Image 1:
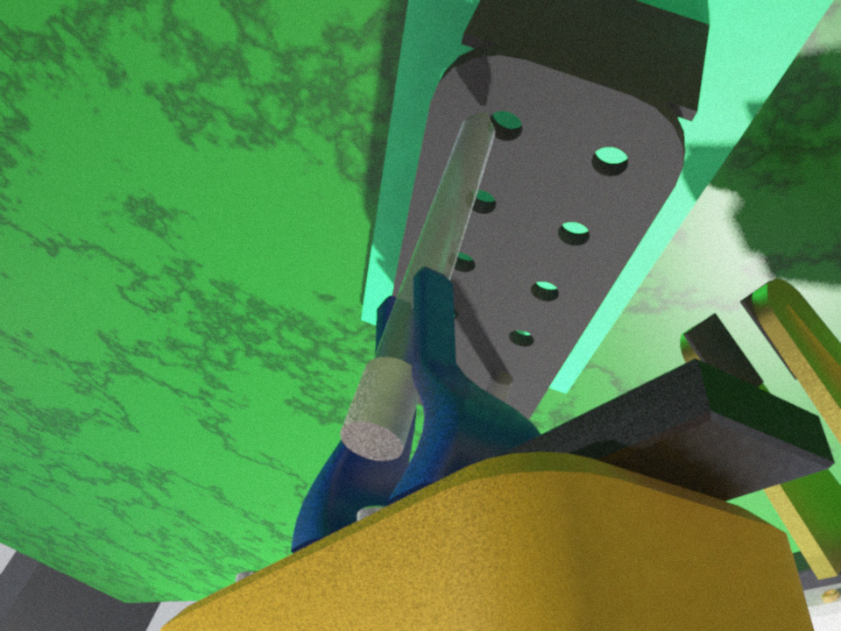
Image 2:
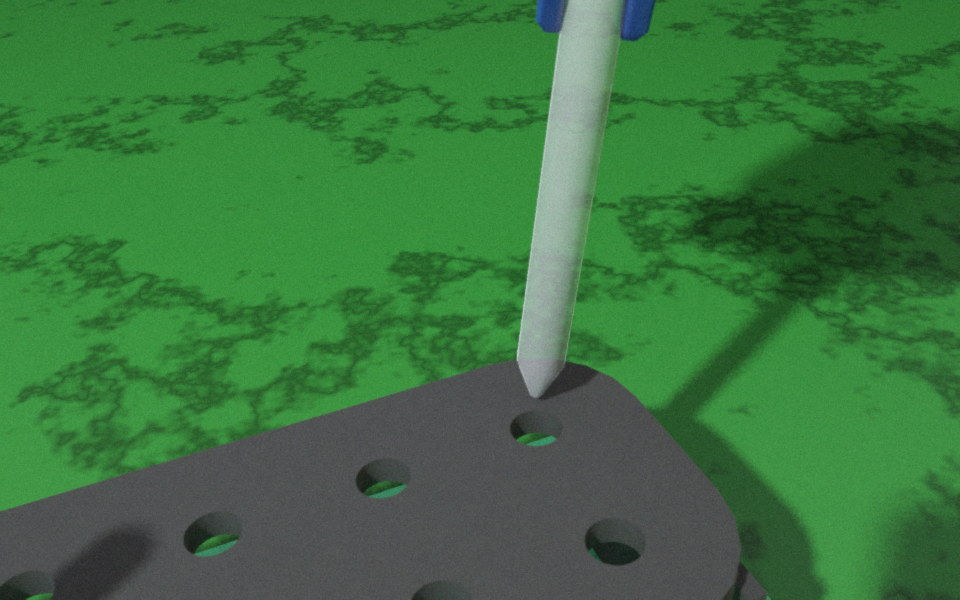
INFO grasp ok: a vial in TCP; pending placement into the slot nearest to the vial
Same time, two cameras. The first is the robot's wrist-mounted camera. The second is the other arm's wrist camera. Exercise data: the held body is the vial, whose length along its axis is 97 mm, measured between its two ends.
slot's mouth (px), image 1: (504, 126)
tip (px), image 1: (483, 115)
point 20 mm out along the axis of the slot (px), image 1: (484, 178)
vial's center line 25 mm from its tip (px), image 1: (463, 173)
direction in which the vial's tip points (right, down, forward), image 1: [0.23, -0.70, 0.67]
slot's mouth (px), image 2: (536, 427)
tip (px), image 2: (535, 393)
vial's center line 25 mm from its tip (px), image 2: (553, 273)
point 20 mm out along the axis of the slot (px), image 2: (533, 332)
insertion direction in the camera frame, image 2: [0.06, 0.83, 0.56]
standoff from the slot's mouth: 0.22 cm
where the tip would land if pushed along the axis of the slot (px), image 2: (536, 403)
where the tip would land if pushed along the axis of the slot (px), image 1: (485, 110)

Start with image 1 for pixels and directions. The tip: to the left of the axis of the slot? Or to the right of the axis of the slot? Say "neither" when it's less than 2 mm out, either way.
left

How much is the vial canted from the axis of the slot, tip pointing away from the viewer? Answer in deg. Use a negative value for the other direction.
8

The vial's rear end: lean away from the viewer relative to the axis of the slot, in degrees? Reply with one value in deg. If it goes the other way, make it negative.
-8

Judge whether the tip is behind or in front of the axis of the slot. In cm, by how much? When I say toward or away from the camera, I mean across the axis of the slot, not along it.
0.22 cm in front

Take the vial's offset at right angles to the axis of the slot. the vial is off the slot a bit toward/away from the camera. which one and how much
toward, 2.2 mm

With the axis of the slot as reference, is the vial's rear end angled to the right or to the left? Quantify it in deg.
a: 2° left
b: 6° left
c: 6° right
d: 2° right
d
